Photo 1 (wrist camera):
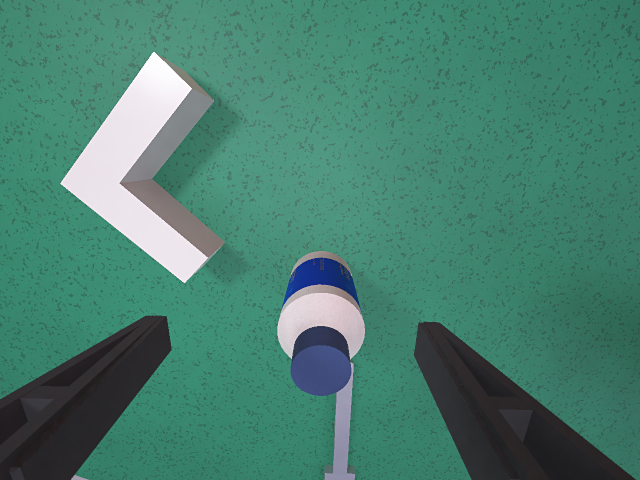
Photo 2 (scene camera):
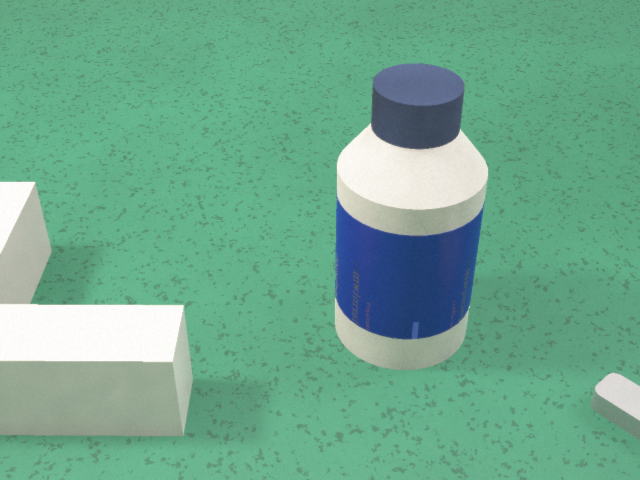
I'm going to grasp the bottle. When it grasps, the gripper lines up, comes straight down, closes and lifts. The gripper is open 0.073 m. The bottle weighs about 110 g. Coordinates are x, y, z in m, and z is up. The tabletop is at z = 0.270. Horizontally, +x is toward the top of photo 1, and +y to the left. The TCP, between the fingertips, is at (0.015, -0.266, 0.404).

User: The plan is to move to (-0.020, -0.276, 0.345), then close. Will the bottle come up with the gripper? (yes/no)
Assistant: yes
